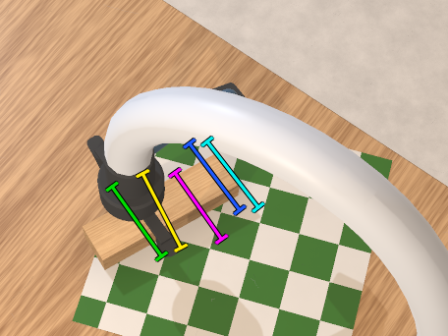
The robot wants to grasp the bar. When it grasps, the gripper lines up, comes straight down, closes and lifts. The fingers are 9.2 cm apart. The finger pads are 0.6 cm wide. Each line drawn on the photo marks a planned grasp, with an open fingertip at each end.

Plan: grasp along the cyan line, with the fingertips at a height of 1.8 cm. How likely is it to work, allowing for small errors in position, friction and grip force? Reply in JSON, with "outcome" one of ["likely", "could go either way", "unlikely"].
{"outcome": "unlikely"}
